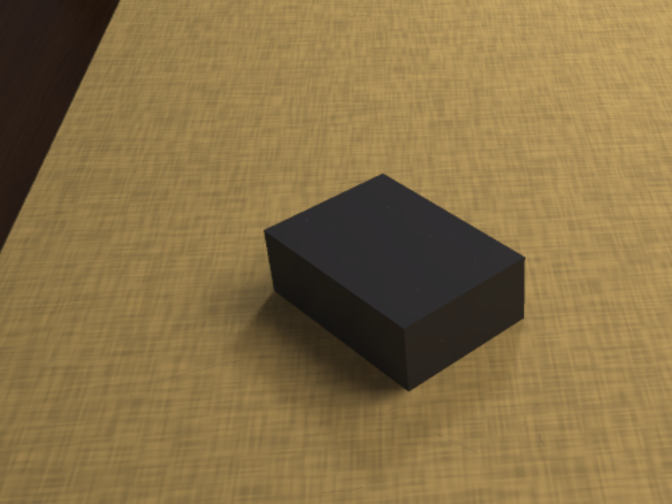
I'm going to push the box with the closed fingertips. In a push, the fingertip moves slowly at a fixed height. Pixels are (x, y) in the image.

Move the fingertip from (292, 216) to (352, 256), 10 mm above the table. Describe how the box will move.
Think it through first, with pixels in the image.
In the image, it goes mostly right.
The center of mass is at (394, 274). Projected to the push's height, it's at (395, 285).
The push's line passes through the center of mass.
Pushing right, through the center of mass, slides it with almost no turn.
Answer: It slides along with almost no turn.
